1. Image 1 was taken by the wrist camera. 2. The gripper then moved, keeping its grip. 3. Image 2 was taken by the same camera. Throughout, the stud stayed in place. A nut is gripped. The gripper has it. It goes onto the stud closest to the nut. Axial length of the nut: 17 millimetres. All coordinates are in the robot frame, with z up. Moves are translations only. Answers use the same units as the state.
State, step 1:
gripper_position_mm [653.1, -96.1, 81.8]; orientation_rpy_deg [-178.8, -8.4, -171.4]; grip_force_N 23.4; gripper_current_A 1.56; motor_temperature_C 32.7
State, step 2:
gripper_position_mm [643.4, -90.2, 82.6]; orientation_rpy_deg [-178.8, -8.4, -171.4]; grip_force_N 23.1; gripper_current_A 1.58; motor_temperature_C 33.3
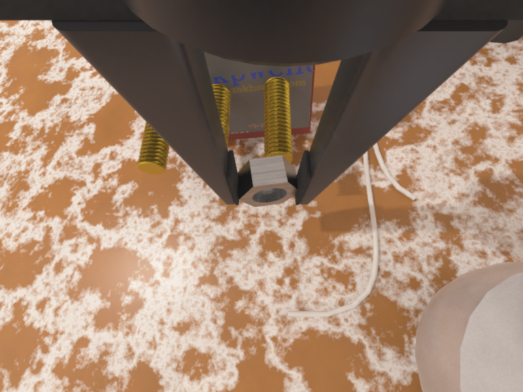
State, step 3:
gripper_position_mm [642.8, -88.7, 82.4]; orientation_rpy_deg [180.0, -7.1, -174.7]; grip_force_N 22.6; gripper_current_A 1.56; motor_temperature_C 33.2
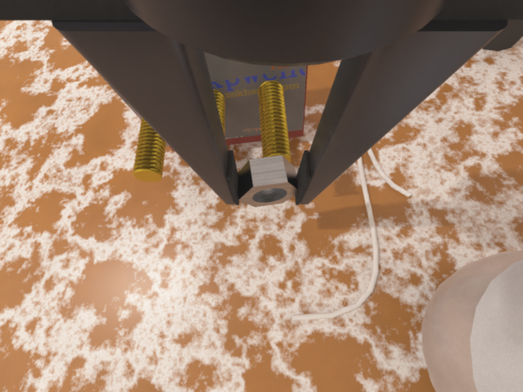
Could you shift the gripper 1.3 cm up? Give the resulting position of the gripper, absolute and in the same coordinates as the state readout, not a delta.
[642.8, -88.7, 95.4]

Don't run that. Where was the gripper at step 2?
[643.4, -90.2, 82.6]
